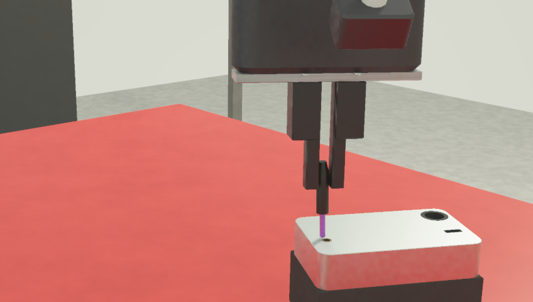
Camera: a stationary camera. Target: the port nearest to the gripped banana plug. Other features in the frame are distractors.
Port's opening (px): [326, 240]
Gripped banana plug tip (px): [322, 236]
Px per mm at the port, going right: 1.5
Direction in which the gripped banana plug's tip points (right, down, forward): [0.02, 0.96, 0.29]
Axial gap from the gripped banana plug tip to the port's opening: 1 mm
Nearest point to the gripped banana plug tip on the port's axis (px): [326, 238]
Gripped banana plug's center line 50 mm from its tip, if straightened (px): [325, 167]
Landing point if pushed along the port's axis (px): [322, 238]

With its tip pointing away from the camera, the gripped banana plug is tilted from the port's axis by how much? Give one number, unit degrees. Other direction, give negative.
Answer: +1

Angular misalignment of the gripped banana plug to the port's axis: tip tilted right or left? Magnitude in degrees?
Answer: Right, 2°
